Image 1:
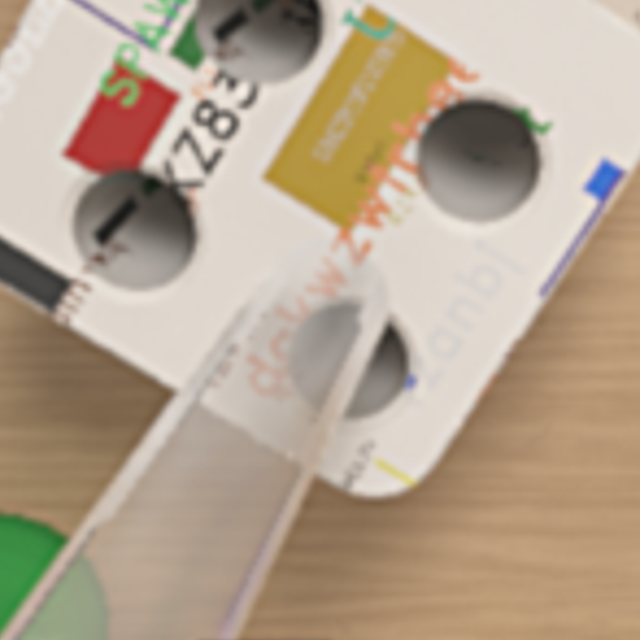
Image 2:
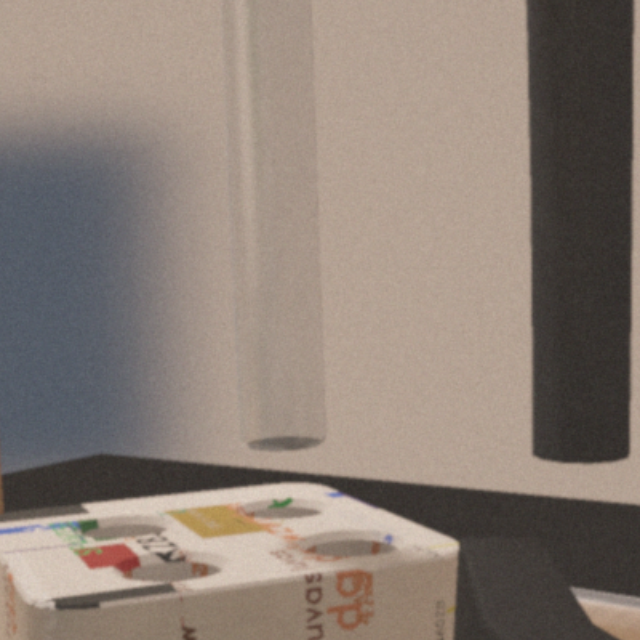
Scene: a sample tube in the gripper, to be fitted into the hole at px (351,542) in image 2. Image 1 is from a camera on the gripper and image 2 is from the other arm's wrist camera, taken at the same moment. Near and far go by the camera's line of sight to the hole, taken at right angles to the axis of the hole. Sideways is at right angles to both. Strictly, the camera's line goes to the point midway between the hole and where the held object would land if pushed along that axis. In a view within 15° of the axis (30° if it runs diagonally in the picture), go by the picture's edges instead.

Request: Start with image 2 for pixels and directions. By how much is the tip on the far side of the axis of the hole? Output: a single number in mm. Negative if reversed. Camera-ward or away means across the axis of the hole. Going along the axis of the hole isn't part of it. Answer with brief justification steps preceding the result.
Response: Image 2: tip at [283, 443], hole at [351, 542]
Image 1: tip at [327, 296], hole at [347, 365]
Let g be the gap along the axis, d the offset away from image 2's camera, and s the offset to the right in image 2
s ≈ -10.5 mm
In image 2 it looks 16.2 mm out along the axis: 0.97 g + 0.24 d + 0.01 s = 16.2
In image 1 it looks -6.3 mm out along the axis: 0.33 g - 0.79 d + 0.52 s = -6.3
Solving: g = 15.0 mm, d = 7.3 mm
So: 7.3
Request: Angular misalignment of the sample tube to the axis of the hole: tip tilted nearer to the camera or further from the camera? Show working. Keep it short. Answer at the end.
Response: Tip at [283, 443]
50 mm back along its center line: [270, 126]
If it were straight, that would be at [274, 127]
The difference has a component of 1.4 px nearer to the camera
At about 0.83 px/mm, that's 1.4 / 0.83 = 1.7 mm
Its rear end leans asin(1.7 / 50) = 2° that way, so its tip points further from the camera
So: Further
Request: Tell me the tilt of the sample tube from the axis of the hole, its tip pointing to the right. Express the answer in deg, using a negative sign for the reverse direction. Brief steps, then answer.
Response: Tip at [283, 443]
50 mm back along its center line: [270, 126]
If it were straight, that would be at [274, 127]
The difference has a component of 3.3 px to the left
At about 6.41 px/mm, that's 3.3 / 6.41 = 0.5 mm
Its rear end leans asin(0.5 / 50) = 1° that way, so its tip points to the right
So: 1
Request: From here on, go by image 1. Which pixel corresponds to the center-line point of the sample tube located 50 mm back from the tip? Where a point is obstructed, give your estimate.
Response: [232, 457]
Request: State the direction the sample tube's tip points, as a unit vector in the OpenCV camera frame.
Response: [0.03, -0.35, 0.94]
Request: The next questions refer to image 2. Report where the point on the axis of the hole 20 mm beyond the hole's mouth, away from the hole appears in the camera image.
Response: [349, 416]
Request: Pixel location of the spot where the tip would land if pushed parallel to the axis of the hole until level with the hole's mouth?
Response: [286, 533]
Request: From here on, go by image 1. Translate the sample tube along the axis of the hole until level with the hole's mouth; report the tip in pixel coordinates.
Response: [344, 262]
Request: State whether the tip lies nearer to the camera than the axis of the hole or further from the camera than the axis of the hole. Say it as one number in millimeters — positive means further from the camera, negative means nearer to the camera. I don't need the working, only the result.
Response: -11.7
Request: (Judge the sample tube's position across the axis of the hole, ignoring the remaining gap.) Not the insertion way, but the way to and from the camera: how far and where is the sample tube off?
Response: 11.7 mm too close to the camera
